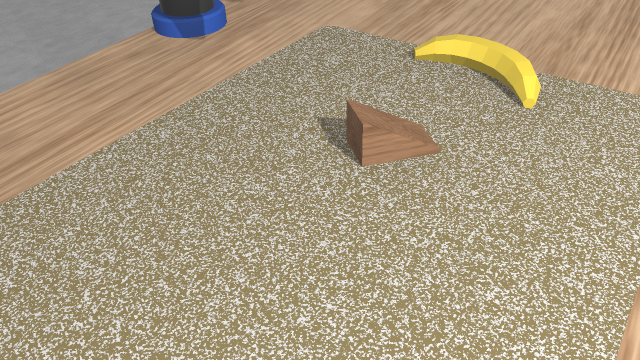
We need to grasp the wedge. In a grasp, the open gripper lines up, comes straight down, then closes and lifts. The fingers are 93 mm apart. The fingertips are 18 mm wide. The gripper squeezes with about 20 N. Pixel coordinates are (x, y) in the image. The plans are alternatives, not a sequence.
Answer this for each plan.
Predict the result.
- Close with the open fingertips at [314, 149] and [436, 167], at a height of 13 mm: It slips out as the fingers close.
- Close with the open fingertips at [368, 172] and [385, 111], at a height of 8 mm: It's held firmly, and lifts cleanly.
